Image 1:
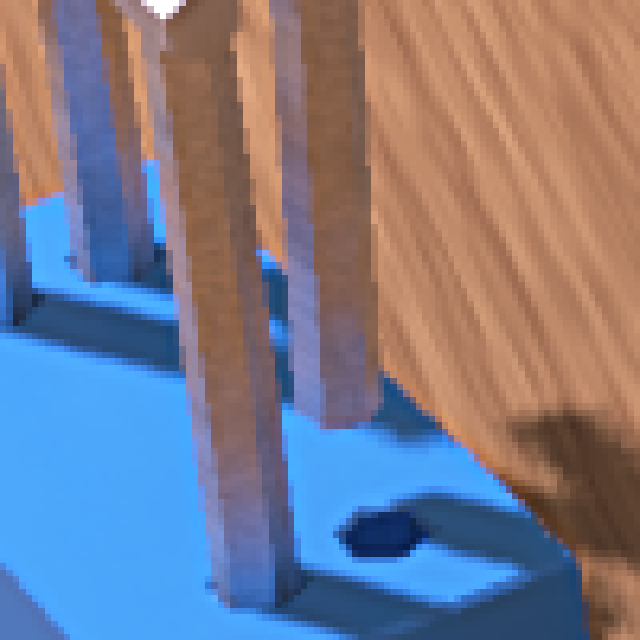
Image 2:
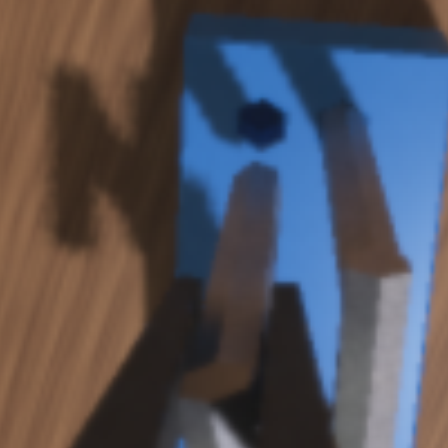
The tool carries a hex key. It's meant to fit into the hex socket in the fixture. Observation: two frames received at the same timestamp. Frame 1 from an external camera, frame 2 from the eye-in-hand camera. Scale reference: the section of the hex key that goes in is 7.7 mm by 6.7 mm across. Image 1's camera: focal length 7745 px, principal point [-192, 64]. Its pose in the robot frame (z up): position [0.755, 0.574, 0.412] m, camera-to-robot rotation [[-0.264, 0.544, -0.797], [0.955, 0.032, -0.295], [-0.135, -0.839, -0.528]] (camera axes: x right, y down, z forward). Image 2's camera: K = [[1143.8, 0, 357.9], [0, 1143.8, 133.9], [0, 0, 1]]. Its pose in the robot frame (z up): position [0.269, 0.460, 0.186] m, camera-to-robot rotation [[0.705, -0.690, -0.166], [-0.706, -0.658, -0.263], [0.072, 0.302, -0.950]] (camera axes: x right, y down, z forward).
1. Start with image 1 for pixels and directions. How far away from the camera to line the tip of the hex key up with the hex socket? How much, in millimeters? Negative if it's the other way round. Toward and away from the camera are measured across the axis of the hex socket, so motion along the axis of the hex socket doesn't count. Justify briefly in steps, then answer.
Image 1: tip at [339, 409], hex socket at [384, 531]
Image 2: tip at [258, 183], hex socket at [261, 124]
Let g be the gap along the axis, d the offset away from image 1's camera, and s the offset to the right in image 1
s ≈ -2.6 mm
In image 1 it looks 10.9 mm out along the axis: 0.81 g + 0.59 d = 10.9
In image 2 it looks 8.8 mm out along the axis: 0.29 g + 0.86 d - 0.42 s = 8.8
Solving: g = 9.2 mm, d = 5.9 mm
Answer: -5.9
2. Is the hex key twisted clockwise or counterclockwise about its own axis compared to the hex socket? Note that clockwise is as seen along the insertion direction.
Counterclockwise
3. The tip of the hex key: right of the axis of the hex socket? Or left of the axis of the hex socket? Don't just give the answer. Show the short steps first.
Tip at [339, 409], hex socket at [384, 531]
Gap along the axis ≈ 9.3 mm
Pushed straight in, it lands at [349, 496]
Its miss has a component of 29.9 px left
Scale that way ≈ 11.54 px/mm
Offset = 29.9 / 11.54 = 2.6 mm
Answer: Left
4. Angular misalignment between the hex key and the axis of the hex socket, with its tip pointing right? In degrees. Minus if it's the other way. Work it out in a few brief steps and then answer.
Tip at [339, 409]
30 mm back along its center line: [322, 121]
If it were straight, that would be at [304, 120]
The difference has a component of 17.8 px right
At about 11.86 px/mm, that's 17.8 / 11.86 = 1.5 mm
Its tail end leans asin(1.5 / 30) = 3° that way, so its tip points left
Answer: -3
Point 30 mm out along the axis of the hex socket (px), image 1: [349, 245]
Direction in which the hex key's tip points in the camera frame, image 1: [0.09, 0.84, 0.54]
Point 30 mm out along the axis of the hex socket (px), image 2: [259, 193]
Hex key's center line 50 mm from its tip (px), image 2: [234, 331]
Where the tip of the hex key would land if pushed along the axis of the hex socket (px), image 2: [258, 163]
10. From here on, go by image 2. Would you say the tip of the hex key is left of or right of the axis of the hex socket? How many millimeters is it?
Left, 0.2 mm
